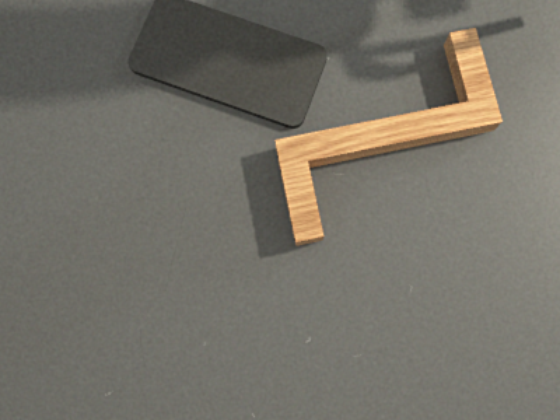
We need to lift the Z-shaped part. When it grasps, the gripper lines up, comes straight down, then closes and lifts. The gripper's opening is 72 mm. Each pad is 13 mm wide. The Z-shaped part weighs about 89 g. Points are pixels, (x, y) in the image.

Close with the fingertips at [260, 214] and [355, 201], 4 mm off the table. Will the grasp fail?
No.
